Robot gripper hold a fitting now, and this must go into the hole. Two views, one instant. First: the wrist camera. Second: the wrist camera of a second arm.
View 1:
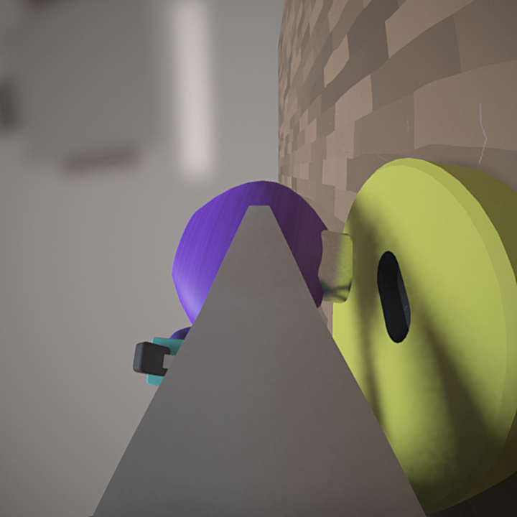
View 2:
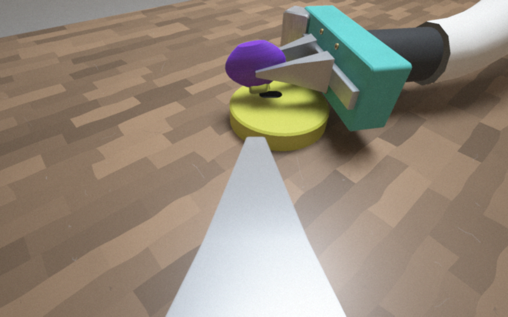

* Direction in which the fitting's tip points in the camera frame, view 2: [0.16, 0.69, 0.71]
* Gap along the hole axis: 8.2 mm
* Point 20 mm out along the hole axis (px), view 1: x=313, y=299
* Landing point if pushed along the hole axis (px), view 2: x=259, y=97
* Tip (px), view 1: x=347, y=267
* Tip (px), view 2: x=259, y=90
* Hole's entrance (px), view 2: x=270, y=94

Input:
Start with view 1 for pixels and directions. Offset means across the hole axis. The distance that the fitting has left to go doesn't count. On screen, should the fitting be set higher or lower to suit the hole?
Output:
lower

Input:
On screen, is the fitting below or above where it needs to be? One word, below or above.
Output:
above

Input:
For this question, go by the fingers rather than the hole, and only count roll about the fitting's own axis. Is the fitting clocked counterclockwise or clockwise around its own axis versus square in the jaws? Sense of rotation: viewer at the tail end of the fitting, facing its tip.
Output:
Clockwise
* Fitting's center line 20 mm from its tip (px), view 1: x=275, y=256
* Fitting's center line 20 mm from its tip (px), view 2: x=256, y=71
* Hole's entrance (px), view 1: x=392, y=295
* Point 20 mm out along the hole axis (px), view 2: x=272, y=76

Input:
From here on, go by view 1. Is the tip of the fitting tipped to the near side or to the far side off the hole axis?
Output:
Near side

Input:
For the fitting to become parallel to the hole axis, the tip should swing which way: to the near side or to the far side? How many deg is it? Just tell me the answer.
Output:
Far side, 5 deg
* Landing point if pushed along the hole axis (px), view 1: x=374, y=267

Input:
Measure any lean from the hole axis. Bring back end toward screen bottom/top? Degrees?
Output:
Toward screen bottom, 10°

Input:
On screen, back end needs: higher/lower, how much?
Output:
Lower, 10°
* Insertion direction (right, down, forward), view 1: [1.00, 0.00, 0.00]

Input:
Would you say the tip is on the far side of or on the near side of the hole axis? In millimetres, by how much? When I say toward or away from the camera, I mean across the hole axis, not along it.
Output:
Far side, 10.8 mm

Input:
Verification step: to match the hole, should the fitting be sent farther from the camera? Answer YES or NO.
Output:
NO
